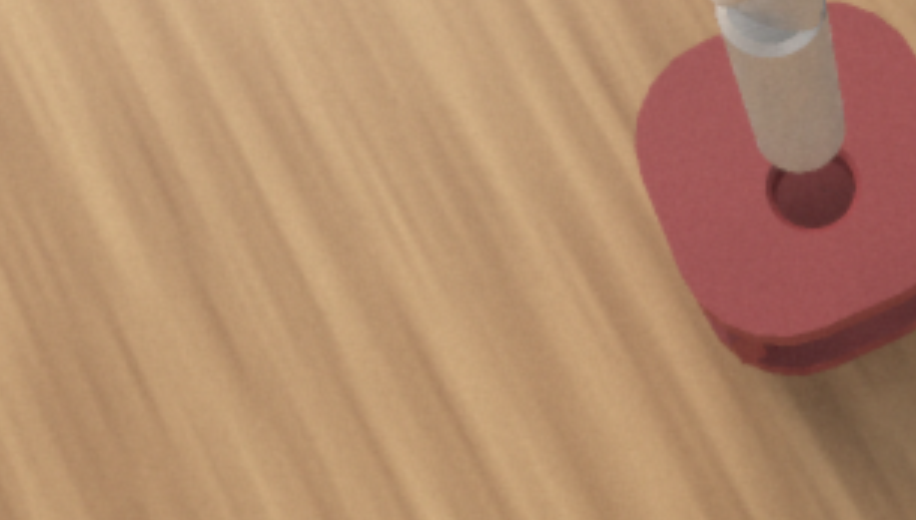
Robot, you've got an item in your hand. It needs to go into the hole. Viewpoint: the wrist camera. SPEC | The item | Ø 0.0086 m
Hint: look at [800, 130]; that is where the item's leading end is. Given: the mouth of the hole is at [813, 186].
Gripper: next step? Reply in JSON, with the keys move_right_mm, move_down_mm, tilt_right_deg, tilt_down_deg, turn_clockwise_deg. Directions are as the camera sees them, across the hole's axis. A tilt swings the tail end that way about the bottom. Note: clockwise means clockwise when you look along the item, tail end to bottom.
{"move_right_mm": 0.0, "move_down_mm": -0.1, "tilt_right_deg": 0, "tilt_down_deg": 0, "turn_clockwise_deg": 0}
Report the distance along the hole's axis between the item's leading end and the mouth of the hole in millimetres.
Unclear when looking along the axis: about 15 to 37 mm. A look from the side would settle it.
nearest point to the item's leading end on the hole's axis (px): [800, 129]
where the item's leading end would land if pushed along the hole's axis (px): [813, 186]
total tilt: 0°
